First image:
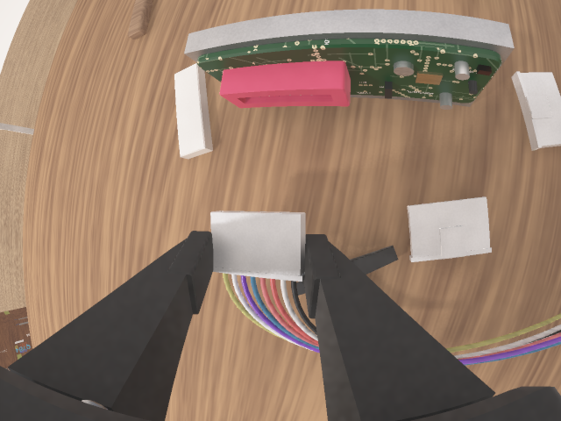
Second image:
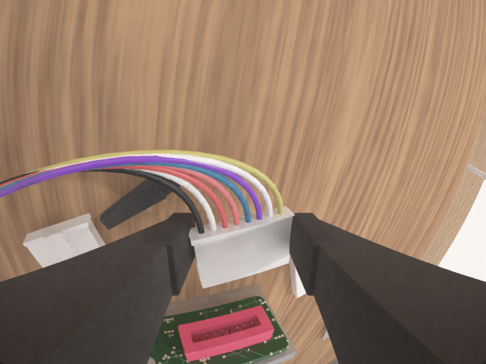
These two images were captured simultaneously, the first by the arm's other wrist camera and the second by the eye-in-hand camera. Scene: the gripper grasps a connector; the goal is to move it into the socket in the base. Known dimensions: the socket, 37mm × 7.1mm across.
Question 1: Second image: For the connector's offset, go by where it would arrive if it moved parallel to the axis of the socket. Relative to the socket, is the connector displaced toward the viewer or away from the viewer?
Away from the viewer

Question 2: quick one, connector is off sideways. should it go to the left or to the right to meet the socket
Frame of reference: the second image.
to the left

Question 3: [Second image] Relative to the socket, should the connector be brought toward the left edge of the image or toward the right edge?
It should be brought toward the left edge.

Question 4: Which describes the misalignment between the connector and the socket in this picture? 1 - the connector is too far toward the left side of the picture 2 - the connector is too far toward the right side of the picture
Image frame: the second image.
2

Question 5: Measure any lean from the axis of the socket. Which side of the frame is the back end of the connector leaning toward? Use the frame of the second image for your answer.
Left

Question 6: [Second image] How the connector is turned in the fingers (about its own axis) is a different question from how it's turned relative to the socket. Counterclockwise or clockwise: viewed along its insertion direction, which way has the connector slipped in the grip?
It has slipped counterclockwise in the grip.

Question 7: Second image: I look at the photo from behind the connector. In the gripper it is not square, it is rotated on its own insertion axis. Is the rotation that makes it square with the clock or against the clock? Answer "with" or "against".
with

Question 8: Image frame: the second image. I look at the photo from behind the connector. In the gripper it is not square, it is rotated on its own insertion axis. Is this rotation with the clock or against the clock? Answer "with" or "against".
against

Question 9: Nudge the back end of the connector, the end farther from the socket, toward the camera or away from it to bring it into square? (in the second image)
Toward the camera

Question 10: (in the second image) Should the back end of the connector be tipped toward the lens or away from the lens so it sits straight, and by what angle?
Toward the lens, 2°
